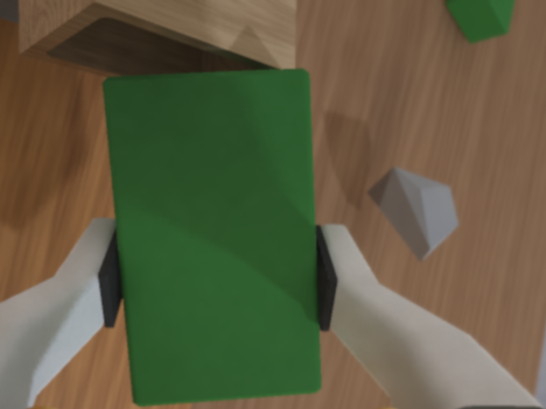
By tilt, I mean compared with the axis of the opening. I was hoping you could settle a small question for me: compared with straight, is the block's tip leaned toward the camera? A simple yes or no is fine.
Yes
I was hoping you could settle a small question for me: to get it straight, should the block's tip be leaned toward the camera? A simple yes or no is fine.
No
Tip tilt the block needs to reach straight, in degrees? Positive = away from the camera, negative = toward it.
+5°
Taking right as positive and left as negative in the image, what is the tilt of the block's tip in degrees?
-5°
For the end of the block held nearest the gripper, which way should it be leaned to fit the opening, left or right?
left
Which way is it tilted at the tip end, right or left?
left
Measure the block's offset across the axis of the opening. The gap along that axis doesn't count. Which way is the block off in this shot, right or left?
It's off to the right.
